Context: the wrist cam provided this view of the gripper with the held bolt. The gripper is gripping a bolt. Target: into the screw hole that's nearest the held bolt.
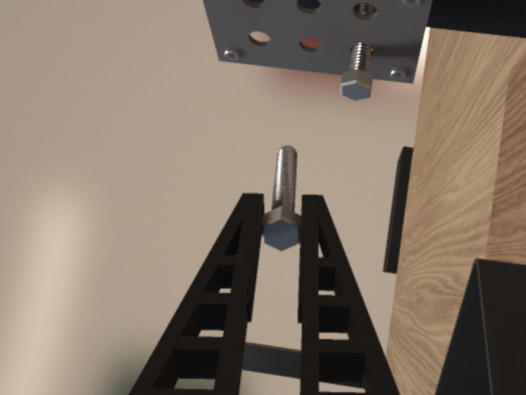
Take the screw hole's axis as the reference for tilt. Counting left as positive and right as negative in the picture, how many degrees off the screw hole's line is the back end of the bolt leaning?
-3°

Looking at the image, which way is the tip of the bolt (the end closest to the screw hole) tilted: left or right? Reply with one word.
left

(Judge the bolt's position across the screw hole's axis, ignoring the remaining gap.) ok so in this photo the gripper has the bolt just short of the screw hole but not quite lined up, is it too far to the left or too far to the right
too far to the left

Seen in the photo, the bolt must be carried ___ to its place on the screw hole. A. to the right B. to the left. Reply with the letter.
A

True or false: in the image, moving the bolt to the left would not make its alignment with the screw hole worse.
False

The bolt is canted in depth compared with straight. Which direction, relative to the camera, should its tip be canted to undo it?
Toward the camera

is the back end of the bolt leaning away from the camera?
no

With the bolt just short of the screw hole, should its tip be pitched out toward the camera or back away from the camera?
Out toward the camera
